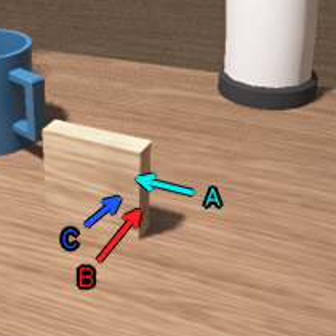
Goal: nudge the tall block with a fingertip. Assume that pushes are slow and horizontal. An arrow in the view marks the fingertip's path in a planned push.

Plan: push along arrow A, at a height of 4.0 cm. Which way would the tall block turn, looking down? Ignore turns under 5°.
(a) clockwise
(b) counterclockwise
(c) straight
c
